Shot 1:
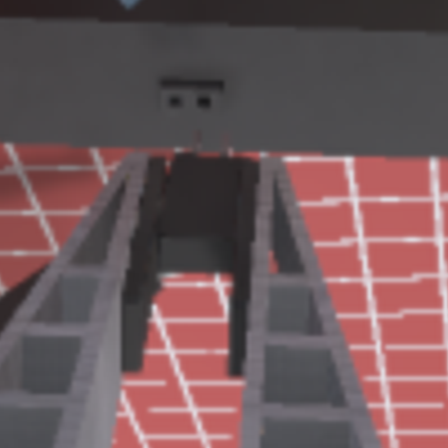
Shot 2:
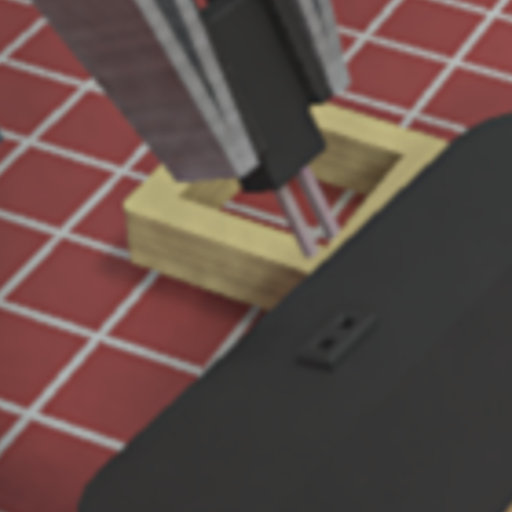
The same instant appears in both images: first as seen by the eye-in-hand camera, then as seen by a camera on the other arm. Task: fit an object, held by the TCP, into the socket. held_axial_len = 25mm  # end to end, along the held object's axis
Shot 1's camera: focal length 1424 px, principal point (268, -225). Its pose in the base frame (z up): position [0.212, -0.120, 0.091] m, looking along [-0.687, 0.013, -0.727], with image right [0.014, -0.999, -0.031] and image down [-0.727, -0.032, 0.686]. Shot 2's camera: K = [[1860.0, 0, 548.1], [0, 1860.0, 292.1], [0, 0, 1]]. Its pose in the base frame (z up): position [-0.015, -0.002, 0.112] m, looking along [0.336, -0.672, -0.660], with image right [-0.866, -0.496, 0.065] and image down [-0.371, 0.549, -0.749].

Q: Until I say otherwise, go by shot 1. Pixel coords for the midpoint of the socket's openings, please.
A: (189, 102)

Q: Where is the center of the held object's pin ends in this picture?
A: (212, 134)

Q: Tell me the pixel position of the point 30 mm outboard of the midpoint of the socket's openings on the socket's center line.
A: (168, 290)

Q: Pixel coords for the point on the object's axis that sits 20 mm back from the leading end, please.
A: (199, 230)

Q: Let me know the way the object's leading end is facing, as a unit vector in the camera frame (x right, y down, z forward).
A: [0.03, -0.26, 0.97]

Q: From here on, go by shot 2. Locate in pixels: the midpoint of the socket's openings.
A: (335, 332)

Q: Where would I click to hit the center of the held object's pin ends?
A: (322, 244)

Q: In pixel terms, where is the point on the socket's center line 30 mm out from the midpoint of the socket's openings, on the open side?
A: (254, 52)

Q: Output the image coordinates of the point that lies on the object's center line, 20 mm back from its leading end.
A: (231, 58)

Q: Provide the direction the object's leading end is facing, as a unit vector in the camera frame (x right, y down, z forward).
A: [0.36, 0.83, 0.43]

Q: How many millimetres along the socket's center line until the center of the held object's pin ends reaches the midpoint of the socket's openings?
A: 7.6 mm

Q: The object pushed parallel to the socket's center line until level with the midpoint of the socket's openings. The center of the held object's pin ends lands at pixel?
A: (341, 310)

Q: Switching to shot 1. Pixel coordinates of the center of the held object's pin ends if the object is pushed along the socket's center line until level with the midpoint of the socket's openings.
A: (216, 92)

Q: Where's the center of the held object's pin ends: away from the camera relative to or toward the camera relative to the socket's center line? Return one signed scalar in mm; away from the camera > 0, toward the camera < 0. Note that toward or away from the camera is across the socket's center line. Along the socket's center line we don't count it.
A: -1.9

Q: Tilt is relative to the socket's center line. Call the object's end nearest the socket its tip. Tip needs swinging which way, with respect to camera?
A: Toward the camera.

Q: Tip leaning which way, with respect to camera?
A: Away from the camera.

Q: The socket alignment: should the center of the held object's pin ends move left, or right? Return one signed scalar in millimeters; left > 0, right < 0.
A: 3.2

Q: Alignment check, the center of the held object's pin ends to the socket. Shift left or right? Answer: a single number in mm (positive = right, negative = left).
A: -3.2

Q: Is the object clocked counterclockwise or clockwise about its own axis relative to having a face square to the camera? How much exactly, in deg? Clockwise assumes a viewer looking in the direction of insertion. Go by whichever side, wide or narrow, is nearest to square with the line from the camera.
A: Hard to tell from this view: probably between 22° clockwise and 15° counterclockwise. A closer look or another angle would help.

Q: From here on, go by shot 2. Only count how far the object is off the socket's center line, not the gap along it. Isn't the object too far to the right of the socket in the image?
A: Yes
